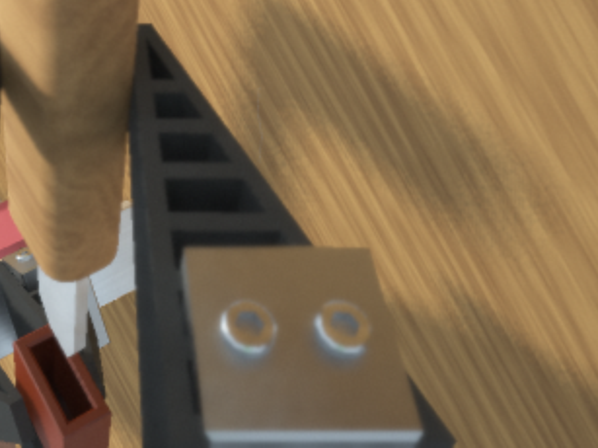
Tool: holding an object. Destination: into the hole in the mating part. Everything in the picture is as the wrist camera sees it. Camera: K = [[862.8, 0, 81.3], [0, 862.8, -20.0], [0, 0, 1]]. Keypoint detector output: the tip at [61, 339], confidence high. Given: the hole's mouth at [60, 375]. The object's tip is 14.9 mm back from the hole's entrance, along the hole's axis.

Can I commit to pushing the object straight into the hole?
Yes. It's lined up and straight, so slide it straight in.
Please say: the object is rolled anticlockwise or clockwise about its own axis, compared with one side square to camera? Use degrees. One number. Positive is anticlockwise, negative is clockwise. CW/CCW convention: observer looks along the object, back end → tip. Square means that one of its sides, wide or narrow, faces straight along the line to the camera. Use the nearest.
29
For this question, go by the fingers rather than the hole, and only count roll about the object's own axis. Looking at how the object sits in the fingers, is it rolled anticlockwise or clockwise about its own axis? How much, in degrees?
anticlockwise, 29°
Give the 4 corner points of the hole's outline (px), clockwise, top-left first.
[29, 346], [53, 333], [93, 406], [68, 420]
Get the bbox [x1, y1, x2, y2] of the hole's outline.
[29, 333, 93, 420]
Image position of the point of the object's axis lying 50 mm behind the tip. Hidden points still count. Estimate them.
[63, 174]
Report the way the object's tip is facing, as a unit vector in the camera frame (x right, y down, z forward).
[-0.02, 0.76, 0.65]
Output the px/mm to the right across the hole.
5.1
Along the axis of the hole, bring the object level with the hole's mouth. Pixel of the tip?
[60, 376]
